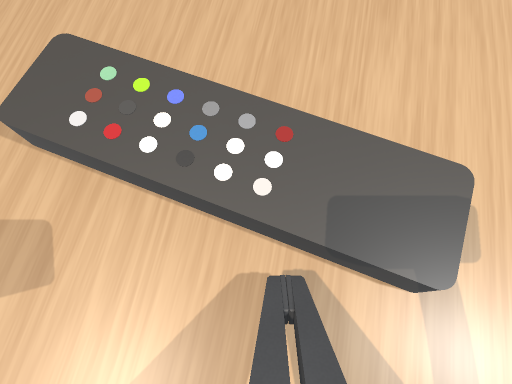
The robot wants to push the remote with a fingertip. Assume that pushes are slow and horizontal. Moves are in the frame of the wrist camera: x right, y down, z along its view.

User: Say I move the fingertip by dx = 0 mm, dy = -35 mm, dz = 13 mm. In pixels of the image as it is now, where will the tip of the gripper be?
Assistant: (283, 183)

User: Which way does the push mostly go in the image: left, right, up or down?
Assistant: up

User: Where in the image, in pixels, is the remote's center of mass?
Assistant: (228, 154)

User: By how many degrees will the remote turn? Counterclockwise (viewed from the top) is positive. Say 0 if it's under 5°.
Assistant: 12
